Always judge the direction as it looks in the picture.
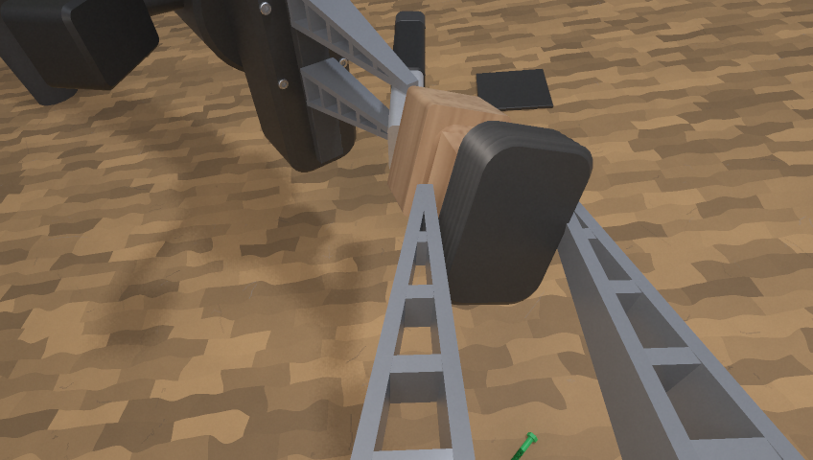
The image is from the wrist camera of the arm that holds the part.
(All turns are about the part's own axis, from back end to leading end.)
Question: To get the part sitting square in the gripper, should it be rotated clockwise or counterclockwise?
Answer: Counterclockwise
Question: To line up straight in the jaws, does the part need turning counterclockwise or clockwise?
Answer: Counterclockwise
